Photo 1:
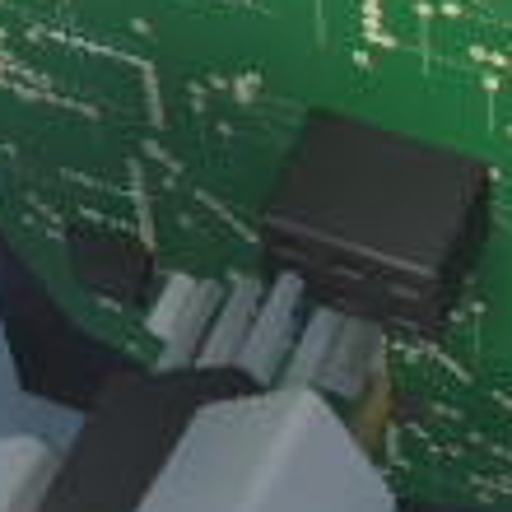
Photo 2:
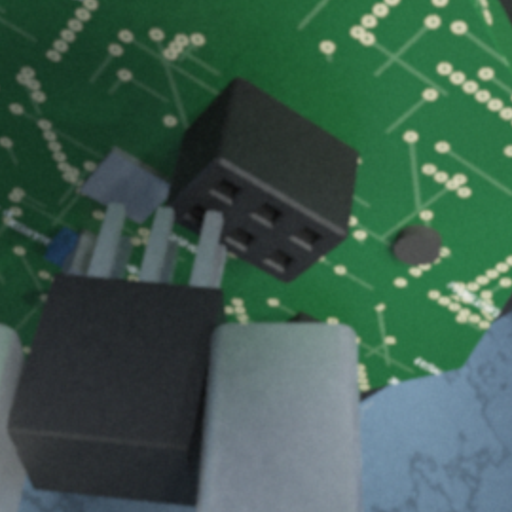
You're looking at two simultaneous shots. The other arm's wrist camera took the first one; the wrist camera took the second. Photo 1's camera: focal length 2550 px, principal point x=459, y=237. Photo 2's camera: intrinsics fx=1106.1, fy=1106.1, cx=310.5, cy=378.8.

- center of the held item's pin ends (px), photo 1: x=270, y=299
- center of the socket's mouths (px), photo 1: x=346, y=281
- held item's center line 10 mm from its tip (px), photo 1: x=222, y=393
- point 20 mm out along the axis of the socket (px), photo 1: x=249, y=477
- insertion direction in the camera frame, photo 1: [0.37, -0.78, 0.50]
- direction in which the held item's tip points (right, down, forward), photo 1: [0.37, -0.78, 0.50]
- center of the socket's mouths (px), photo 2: x=254, y=227
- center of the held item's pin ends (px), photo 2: x=169, y=229
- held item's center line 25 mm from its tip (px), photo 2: x=116, y=432
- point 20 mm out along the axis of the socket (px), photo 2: x=222, y=385
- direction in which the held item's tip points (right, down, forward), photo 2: [0.12, -0.82, 0.55]
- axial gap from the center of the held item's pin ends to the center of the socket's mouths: 1.1 mm
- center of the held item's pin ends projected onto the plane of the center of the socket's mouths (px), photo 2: x=171, y=221
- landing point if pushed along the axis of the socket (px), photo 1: x=275, y=289
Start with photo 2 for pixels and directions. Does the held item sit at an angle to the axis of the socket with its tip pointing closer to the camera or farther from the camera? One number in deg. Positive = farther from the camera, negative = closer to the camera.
0
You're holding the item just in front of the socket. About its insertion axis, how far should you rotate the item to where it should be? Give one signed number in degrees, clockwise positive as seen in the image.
+37°
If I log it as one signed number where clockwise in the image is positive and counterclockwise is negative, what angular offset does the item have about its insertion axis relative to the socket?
-37°
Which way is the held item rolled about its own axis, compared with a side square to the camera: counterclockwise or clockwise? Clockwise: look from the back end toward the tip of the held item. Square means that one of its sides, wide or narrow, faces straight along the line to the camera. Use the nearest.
counterclockwise
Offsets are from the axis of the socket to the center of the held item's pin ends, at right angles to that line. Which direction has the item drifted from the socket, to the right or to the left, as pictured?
It has drifted to the left.
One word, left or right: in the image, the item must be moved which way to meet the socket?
right
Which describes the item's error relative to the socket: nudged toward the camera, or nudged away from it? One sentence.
It's nudged away from the camera.
